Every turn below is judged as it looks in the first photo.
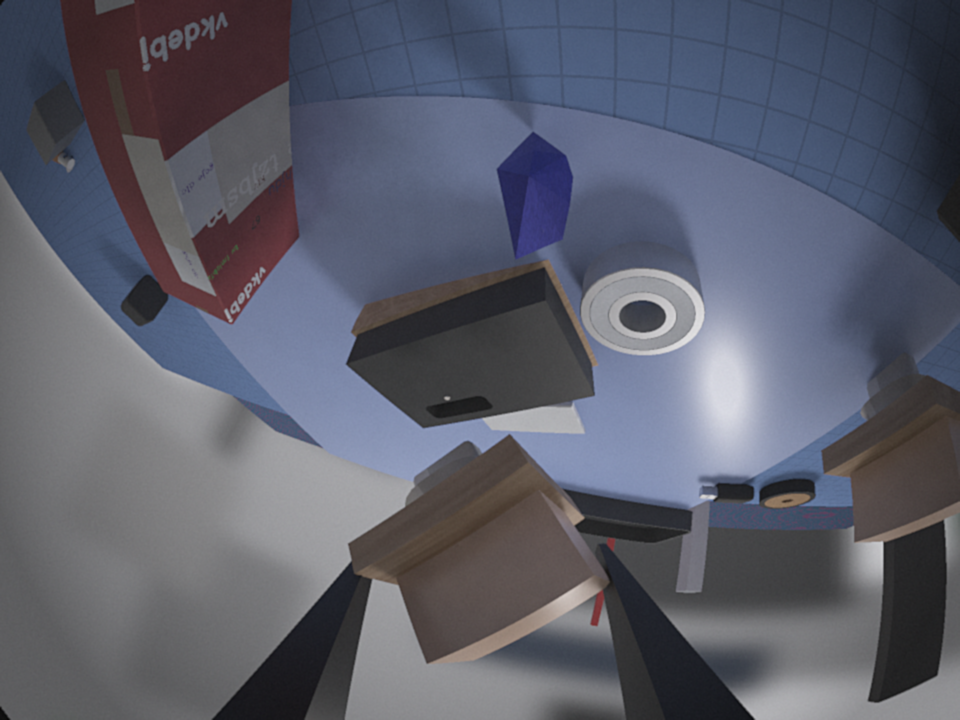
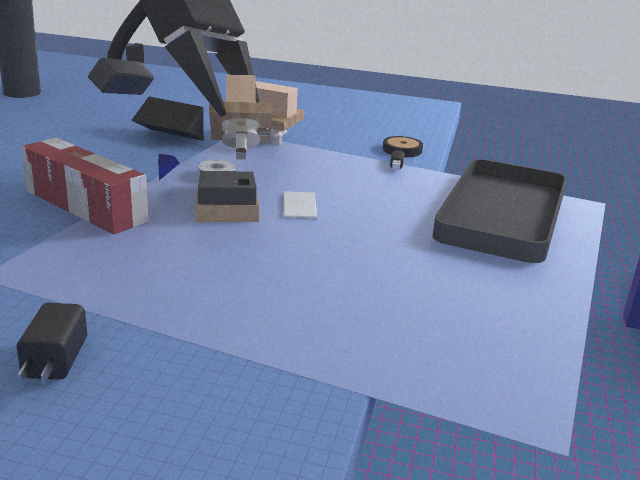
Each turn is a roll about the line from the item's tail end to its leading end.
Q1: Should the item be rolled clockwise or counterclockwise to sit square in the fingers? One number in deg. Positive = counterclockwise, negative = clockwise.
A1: -30
